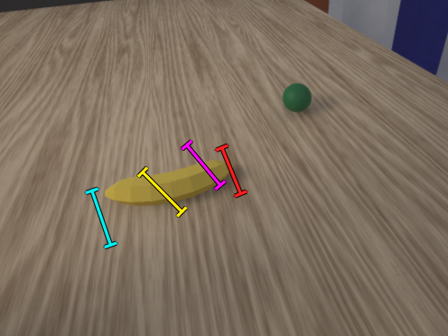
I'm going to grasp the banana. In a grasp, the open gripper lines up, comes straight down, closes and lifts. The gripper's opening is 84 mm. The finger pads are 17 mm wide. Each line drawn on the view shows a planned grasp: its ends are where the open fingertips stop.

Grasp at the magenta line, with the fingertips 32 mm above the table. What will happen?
The fingers miss it, and close on air.
